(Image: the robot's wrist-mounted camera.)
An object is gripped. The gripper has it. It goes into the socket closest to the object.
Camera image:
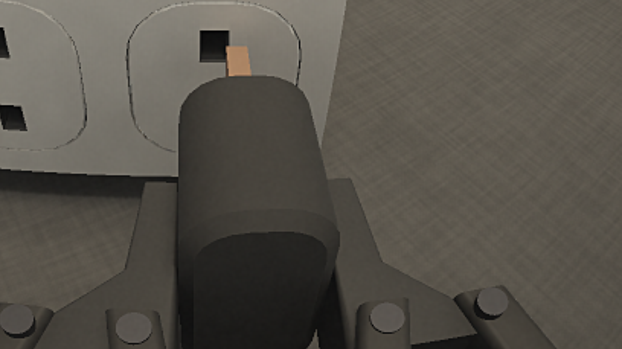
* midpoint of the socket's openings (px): [213, 87]
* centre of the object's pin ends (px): [234, 101]
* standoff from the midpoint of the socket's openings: 4 mm
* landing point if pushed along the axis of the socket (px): [233, 87]
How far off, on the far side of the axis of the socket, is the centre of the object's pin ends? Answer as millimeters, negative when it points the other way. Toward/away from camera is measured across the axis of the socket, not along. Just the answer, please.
0
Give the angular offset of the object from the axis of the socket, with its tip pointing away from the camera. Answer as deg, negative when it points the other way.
3.3
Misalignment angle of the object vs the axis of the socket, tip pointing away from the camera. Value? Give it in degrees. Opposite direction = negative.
3.3
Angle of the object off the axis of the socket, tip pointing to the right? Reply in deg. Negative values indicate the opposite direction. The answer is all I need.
-1.0
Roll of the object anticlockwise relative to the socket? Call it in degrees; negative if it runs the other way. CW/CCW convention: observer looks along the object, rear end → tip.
0.0
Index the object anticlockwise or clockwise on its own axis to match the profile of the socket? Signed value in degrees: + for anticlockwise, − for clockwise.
0.0
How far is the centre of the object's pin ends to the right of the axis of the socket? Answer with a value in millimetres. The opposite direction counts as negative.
4
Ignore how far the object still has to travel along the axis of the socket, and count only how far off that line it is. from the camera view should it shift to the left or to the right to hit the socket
to the left
